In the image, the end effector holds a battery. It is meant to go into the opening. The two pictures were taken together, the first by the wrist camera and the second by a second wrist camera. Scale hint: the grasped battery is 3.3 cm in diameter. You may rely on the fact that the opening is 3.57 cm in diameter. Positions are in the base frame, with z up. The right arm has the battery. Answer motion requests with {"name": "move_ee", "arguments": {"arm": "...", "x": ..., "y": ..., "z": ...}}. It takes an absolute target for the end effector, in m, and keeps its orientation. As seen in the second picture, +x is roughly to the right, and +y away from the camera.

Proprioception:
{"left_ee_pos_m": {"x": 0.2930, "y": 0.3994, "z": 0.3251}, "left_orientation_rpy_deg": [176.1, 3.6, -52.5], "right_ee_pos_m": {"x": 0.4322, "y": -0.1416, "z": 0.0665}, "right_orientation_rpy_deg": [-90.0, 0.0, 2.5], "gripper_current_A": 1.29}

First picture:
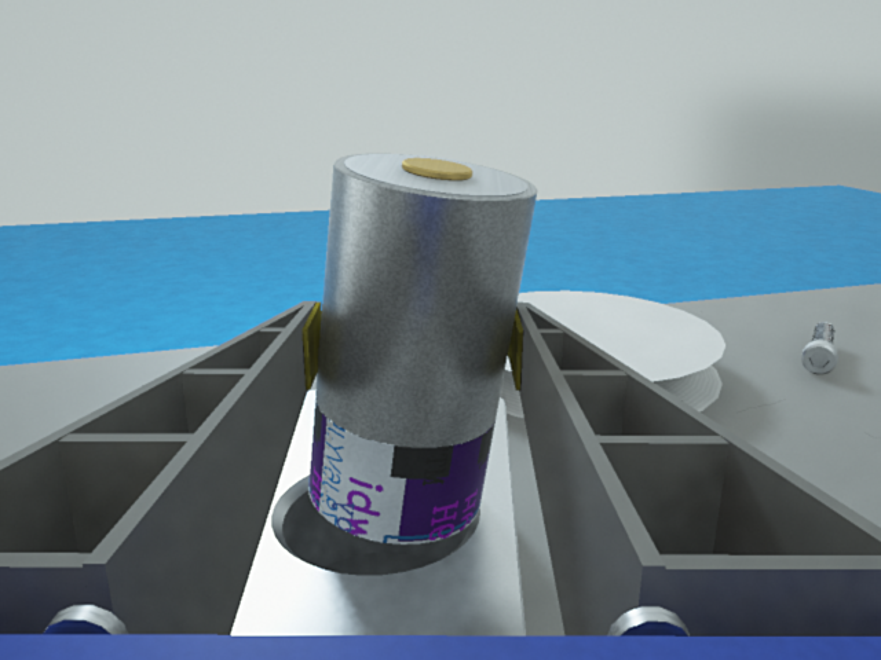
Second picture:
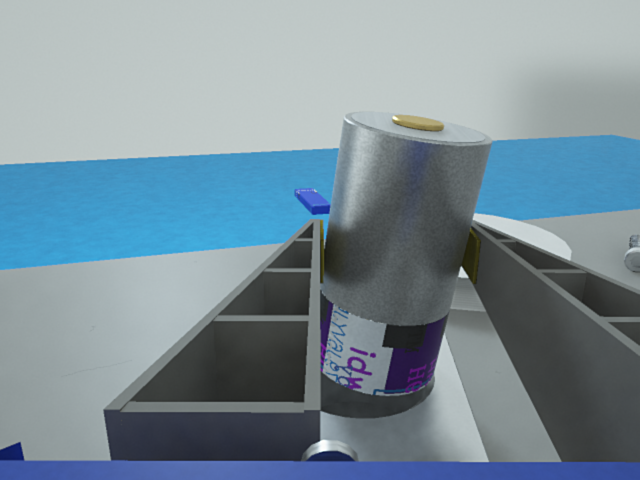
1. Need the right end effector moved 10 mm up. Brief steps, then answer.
Now at {"x": 0.4322, "y": -0.1416, "z": 0.0665}
Move by {"x": 0.0000, "y": 0.0000, "z": 0.0100}
x: 0.4322 + 0.0000 = 0.4322
y: -0.1416 + 0.0000 = -0.1416
z: 0.0665 + 0.0100 = 0.0765
Answer: {"name": "move_ee", "arguments": {"arm": "right", "x": 0.4322, "y": -0.1416, "z": 0.0765}}
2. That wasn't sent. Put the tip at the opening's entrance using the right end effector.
{"name": "move_ee", "arguments": {"arm": "right", "x": 0.4287, "y": -0.1433, "z": 0.0633}}
